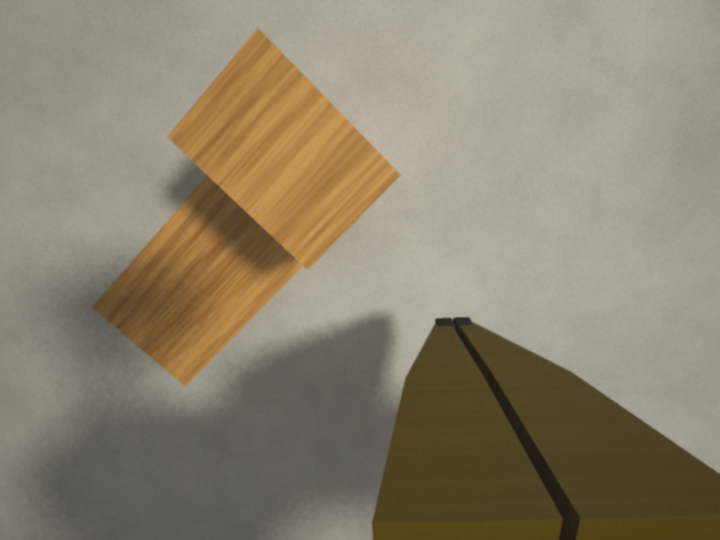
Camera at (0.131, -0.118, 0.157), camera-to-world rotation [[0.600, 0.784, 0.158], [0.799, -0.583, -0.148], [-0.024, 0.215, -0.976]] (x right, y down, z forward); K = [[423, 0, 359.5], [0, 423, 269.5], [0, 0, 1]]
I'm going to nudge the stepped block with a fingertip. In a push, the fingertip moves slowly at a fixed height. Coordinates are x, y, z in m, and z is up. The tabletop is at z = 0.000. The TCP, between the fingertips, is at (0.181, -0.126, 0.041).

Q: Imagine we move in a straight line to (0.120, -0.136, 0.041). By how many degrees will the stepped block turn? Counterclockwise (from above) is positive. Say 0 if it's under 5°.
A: 20
